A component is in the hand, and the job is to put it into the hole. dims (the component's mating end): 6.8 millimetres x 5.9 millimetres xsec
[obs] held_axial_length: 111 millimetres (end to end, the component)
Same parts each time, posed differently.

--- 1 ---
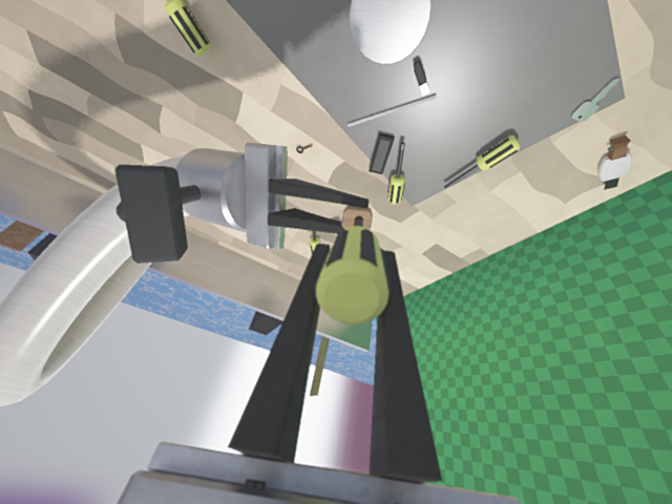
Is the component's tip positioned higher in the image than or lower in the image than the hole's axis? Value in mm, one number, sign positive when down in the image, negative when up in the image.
0.0
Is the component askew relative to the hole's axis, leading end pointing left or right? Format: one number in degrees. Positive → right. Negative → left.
0
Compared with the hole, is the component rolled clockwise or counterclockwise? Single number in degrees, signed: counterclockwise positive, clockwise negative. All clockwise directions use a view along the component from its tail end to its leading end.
0
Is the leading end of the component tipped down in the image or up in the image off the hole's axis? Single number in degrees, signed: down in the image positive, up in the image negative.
0
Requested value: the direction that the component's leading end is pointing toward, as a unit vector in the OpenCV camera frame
[0.09, -0.33, 0.94]

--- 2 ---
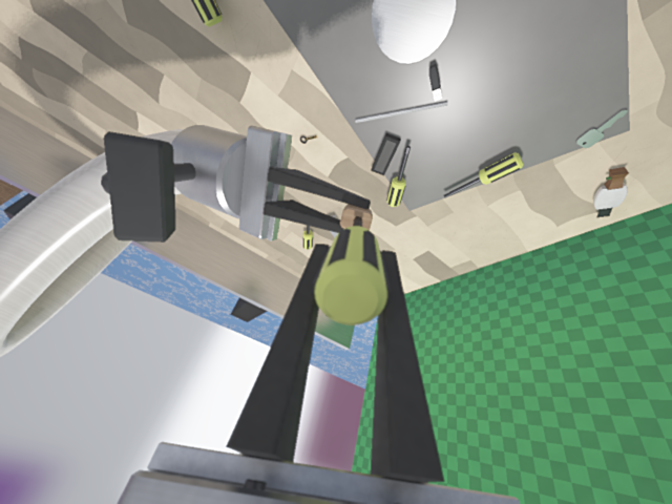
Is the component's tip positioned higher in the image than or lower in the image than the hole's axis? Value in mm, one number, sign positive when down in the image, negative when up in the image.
0.0
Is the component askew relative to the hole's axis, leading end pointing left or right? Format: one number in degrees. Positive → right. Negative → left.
0
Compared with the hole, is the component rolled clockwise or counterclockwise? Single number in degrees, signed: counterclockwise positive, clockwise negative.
0
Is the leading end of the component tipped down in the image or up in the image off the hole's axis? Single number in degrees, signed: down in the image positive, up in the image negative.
0
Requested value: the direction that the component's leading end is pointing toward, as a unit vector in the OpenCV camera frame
[0.09, -0.34, 0.94]

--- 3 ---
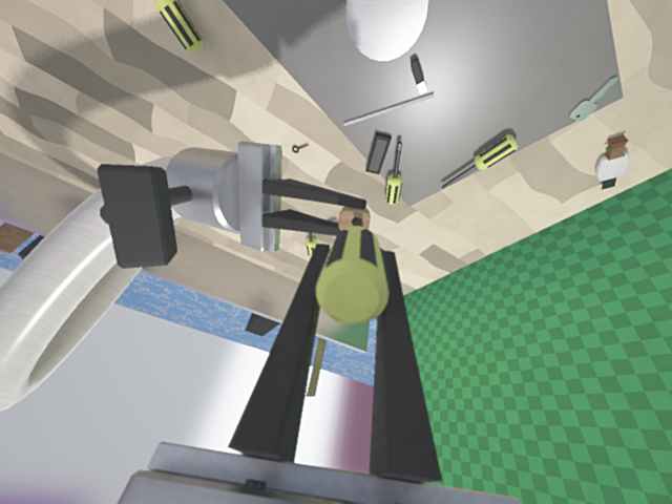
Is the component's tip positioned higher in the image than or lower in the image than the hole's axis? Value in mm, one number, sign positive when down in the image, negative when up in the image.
0.2
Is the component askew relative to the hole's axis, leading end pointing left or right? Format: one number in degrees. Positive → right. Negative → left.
1
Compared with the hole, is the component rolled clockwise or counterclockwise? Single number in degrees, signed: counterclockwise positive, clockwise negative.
0
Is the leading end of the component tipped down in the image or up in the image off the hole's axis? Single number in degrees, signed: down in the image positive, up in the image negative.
0
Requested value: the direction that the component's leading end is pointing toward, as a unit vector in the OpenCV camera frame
[0.09, -0.33, 0.94]

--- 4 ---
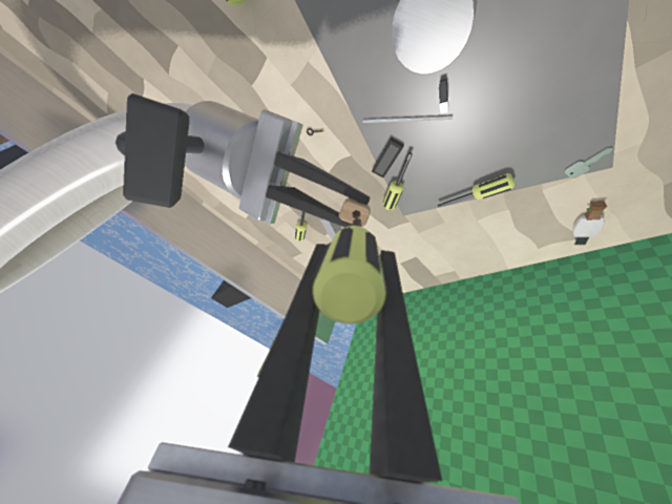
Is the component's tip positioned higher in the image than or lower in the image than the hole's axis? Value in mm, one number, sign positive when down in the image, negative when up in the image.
3.1
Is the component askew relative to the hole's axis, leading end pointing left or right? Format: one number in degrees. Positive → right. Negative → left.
0
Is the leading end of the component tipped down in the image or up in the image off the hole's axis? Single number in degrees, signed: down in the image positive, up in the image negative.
0
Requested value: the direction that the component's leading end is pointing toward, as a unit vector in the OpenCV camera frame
[0.09, -0.33, 0.94]

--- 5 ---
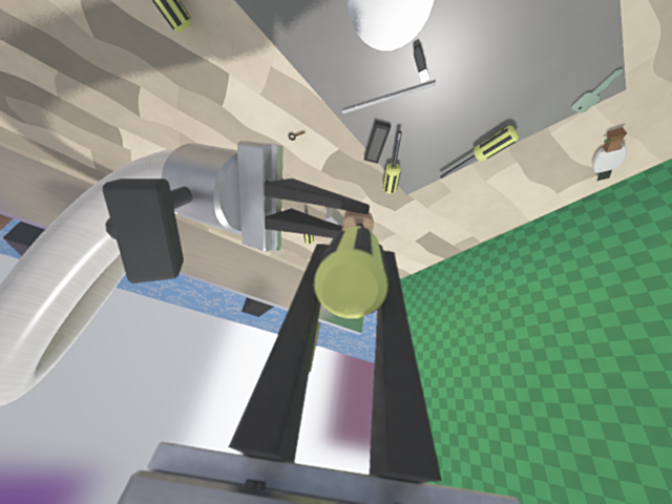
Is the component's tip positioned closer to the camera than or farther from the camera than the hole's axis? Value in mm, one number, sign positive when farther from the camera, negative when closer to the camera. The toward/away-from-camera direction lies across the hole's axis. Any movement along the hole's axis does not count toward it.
-0.1
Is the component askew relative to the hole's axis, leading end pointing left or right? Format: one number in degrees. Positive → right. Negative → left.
2
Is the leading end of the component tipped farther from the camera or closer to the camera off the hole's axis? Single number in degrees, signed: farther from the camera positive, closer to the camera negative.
9
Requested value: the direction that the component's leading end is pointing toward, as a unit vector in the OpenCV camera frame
[0.10, -0.27, 0.96]
